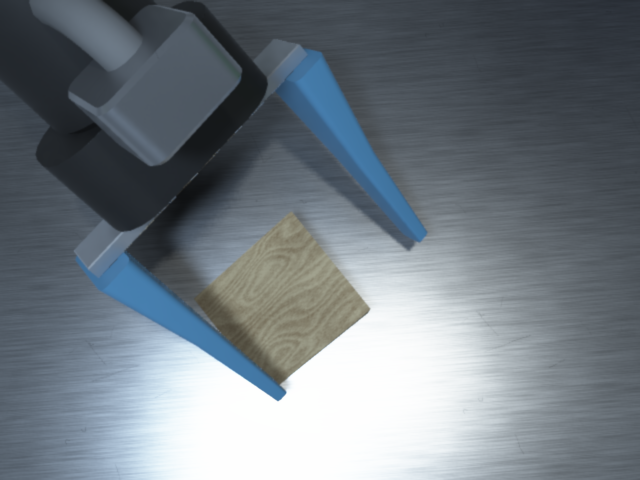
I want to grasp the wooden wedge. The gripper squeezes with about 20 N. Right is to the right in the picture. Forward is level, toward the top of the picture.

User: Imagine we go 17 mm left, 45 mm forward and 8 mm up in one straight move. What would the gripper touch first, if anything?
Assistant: Nothing
